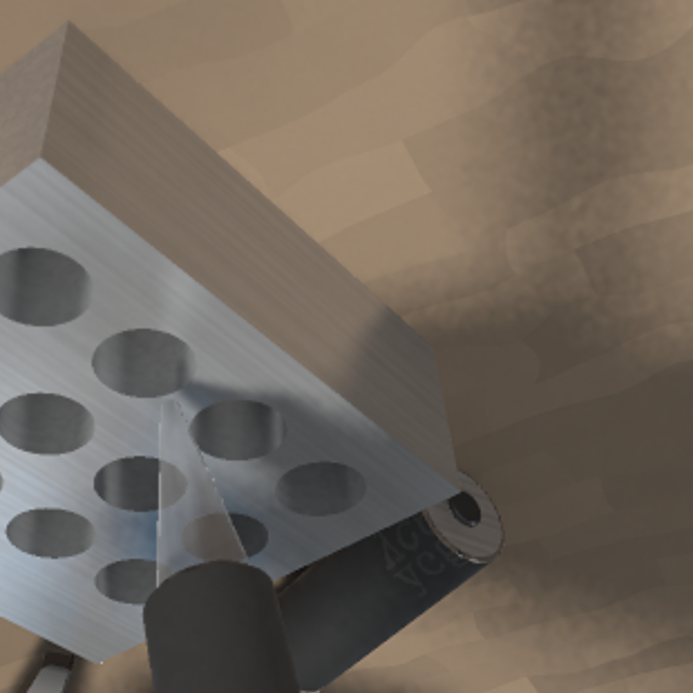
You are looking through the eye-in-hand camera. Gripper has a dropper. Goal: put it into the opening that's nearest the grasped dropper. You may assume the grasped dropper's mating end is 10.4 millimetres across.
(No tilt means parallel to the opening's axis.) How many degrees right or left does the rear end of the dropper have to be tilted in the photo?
11° left.
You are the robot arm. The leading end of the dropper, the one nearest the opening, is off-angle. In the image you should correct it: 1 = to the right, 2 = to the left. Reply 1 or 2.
1
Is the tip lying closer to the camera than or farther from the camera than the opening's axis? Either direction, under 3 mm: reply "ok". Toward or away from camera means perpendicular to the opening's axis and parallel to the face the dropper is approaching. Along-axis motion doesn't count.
ok
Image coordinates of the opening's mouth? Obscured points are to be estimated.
[144, 364]
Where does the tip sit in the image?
[169, 404]
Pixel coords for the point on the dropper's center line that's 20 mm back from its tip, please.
[199, 553]
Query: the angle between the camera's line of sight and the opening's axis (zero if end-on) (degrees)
49
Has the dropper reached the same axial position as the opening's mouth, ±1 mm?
no
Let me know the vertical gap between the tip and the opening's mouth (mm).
4
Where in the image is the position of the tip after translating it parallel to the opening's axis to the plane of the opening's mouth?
[170, 375]
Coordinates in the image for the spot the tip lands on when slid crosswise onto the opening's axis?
[142, 393]
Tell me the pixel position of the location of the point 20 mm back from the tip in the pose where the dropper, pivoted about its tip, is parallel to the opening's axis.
[162, 557]
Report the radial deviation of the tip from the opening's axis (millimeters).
4
